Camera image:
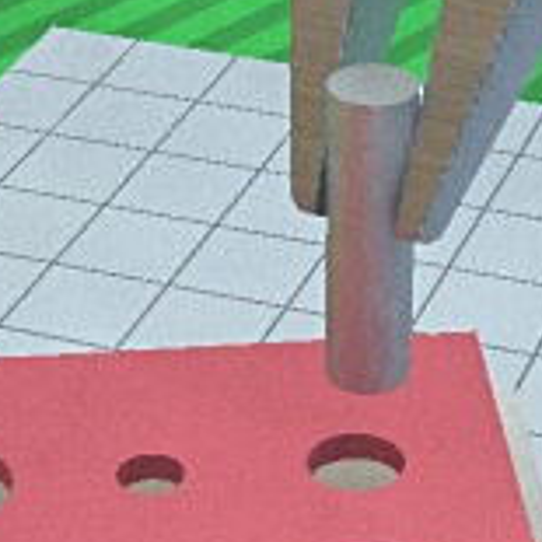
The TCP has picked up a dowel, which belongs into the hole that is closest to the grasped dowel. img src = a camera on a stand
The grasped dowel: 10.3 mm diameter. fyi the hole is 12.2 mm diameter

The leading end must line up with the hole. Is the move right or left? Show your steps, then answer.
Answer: Leading end at (367, 371), hole at (355, 461)
Gap along the axis ≈ 11.7 mm
Pushed straight in, it lands at (366, 449)
Its miss has a component of 11.0 px right
Scale that way ≈ 8.1 px/mm
Offset = 11.0 / 8.1 = 1.4 mm
Answer: left

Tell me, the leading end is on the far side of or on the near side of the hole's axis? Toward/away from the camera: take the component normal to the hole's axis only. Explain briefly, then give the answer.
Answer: Leading end at (367, 371), hole at (355, 461)
Gap along the axis ≈ 11.7 mm
Pushed straight in, it lands at (366, 449)
Its miss has a component of 12.0 px to the far side
Scale that way ≈ 4.7 px/mm
Offset = 12.0 / 4.7 = 2.6 mm
Answer: far side

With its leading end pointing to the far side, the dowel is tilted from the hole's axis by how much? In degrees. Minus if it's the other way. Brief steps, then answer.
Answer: If it were straight, the dowel would be seen about 57° from end-on
It's seen about 56° from end-on
Its tail end leans 57 - 56 = 1° to the near side, so its leading end points to the far side
Answer: 1
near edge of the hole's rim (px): (355, 491)
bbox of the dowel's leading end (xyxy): [325, 347, 410, 395]
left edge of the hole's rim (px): (306, 461)
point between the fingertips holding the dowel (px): (363, 228)
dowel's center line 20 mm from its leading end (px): (370, 227)
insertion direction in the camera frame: [0.01, 0.81, 0.58]
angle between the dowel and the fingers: 31°
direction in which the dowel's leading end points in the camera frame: [0.00, 0.81, 0.58]
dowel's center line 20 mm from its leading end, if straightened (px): (368, 227)
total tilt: 1°
